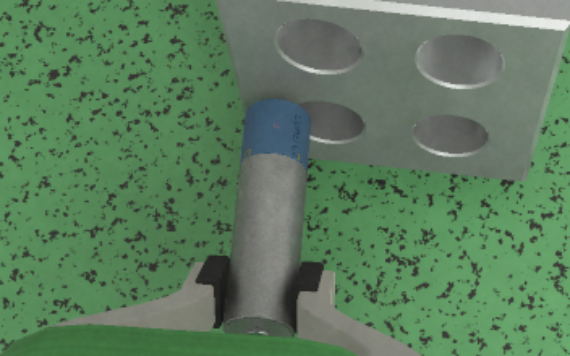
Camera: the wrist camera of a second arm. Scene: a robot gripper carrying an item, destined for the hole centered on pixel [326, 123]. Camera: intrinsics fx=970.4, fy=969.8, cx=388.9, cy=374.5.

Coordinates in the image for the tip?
(278, 118)

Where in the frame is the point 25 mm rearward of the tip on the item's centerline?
(271, 196)

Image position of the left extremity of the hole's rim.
(290, 116)

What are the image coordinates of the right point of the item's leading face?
(311, 122)

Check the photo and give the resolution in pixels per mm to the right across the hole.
3.5

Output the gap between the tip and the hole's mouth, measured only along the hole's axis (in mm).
4.5

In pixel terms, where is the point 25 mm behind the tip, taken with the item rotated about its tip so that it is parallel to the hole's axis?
(264, 199)

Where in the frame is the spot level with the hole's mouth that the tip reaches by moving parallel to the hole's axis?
(280, 104)

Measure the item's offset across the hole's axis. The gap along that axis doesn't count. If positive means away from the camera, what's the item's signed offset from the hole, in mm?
-5.3 mm

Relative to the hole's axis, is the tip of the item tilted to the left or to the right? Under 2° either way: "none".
left

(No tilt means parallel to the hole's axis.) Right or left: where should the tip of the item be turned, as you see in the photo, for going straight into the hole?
right

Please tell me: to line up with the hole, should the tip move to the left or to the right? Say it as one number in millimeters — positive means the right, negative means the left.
13.6

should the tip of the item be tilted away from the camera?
no
